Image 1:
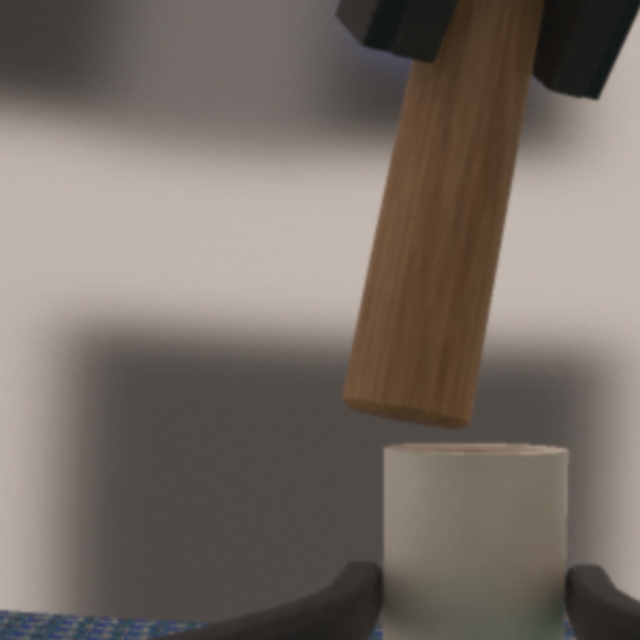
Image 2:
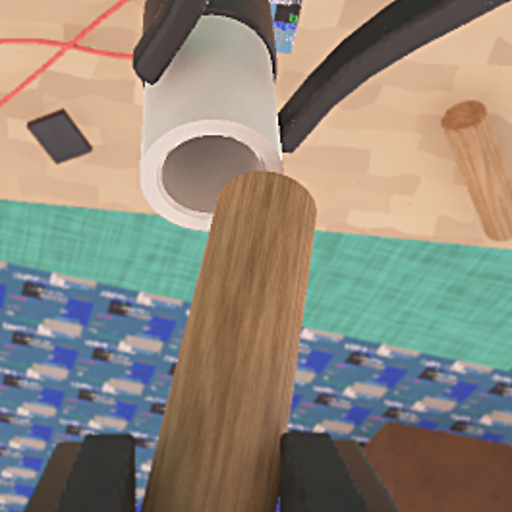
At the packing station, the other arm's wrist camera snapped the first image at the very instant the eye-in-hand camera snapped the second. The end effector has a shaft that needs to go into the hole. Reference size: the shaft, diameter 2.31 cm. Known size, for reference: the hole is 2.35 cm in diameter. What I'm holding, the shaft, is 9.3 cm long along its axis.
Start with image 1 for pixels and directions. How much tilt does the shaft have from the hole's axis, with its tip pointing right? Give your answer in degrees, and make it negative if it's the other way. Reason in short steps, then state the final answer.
Tip at (404, 418)
50 mm back along its center line: (454, 154)
If it were straight, that would be at (411, 142)
The difference has a component of 43.1 px right
At about 5.4 px/mm, that's 43.1 / 5.4 = 8.0 mm
Its tail end leans asin(8.0 / 50) = 9° that way, so its tip points left
=> -9

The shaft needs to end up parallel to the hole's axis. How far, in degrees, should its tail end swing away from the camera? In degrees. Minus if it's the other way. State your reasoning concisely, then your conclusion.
If it were straight, the shaft would be seen about 88° from end-on
It's seen about 94° from end-on
Its tail end leans 94 - 88 = 6° away from the camera, so its tip points towards the camera
=> -6

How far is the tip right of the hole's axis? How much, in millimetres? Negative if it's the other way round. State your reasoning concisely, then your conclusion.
Tip at (404, 418), hole at (476, 448)
Gap along the axis ≈ 5.3 mm
Pushed straight in, it lands at (404, 448)
Its miss has a component of 72.3 px left
Scale that way ≈ 5.59 px/mm
Offset = 72.3 / 5.59 = 12.9 mm
=> -12.9

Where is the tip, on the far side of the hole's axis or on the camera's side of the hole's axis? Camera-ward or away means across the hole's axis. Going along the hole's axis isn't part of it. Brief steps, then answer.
Image 1: tip at (404, 418), hole at (476, 448)
Image 2: tip at (266, 206), hole at (211, 178)
Let g be the gap along the axis, d the offset away from image 1's camera, and s the offset to the right in image 1
s ≈ -12.9 mm
In image 1 it looks 5.1 mm out along the axis: 1.0 g + 0.06 d = 5.1
In image 2 it looks 6.7 mm out along the axis: 0.65 g + 0.64 d - 0.4 s = 6.7
Solving: g = 5.3 mm, d = -3.0 mm
=> camera's side

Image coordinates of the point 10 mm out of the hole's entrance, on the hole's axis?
(477, 393)

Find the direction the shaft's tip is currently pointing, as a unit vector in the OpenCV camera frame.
[-0.17, 0.97, -0.16]

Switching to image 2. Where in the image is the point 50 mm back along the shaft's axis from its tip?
(233, 380)

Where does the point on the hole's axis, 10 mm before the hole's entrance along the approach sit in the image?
(212, 208)

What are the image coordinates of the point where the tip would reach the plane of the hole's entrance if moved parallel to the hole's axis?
(265, 191)
